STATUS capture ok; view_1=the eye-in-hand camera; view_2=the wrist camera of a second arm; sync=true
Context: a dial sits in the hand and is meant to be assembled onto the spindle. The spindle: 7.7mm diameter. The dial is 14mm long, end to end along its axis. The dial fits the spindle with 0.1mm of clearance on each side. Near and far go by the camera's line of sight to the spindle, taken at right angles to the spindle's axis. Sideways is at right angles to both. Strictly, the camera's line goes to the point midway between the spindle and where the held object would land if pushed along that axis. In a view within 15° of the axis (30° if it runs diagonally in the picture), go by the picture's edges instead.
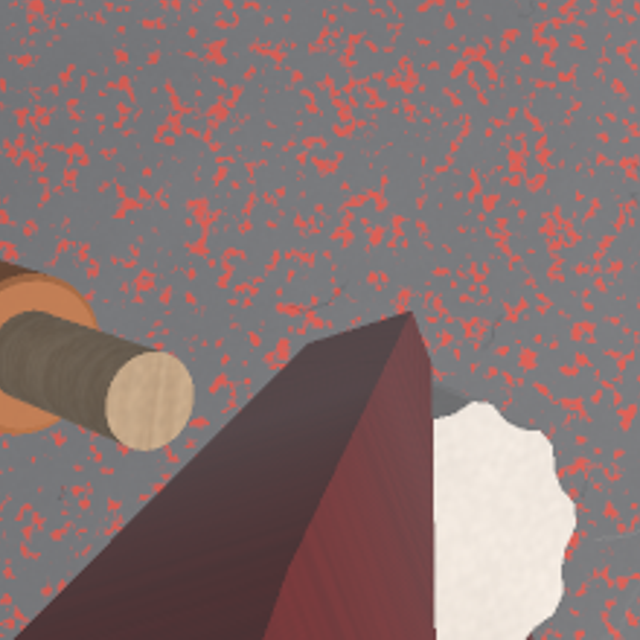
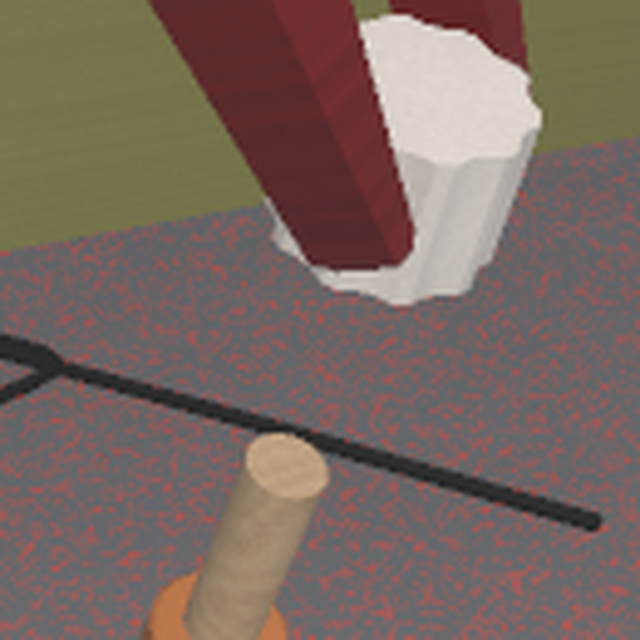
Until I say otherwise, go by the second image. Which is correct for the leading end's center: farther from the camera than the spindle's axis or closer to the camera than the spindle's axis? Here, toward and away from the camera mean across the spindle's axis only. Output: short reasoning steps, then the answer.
The second image: leading end at [378, 225], spindle at [286, 465]
The first image: leading end at [352, 497], spindle at [150, 401]
Let g be the gap along the axis, d the offset away from the second image's camera, and s the offset to the right in the second image
s ≈ -0.6 mm
In the second image it looks 20.3 mm out along the axis: 0.71 g + 0.71 d = 20.3
In the first image it looks 15.3 mm out along the axis: 0.48 g - 0.76 d + 0.44 s = 15.3
Solving: g = 30.1 mm, d = -1.5 mm
=> closer

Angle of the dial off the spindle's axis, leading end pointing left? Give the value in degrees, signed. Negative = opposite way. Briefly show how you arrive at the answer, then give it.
Leading end at [378, 225]
10 mm back along its center line: [410, 125]
If it were straight, that would be at [417, 129]
The difference has a component of 8.4 px left
At about 13.17 px/mm, that's 8.4 / 13.17 = 0.6 mm
Its back end leans asin(0.6 / 10) = 3° that way, so its leading end points right
=> -3

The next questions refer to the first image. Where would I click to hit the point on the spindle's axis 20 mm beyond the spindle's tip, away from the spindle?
[275, 448]

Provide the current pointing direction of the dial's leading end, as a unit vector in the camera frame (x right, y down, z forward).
[-0.53, 0.01, 0.85]

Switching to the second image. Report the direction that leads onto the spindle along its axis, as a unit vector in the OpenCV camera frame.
[-0.24, 0.66, 0.71]

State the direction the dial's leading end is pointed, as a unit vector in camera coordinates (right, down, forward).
[-0.19, 0.69, 0.70]

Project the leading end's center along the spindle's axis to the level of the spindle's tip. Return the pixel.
[276, 473]

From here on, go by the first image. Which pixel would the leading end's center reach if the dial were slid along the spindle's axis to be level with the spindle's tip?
[154, 419]

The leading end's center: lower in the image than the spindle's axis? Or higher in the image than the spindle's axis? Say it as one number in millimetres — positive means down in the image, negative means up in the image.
1.2

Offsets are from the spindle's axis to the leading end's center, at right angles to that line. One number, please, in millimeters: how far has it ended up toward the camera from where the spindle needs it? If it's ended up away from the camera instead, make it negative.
-0.9 mm
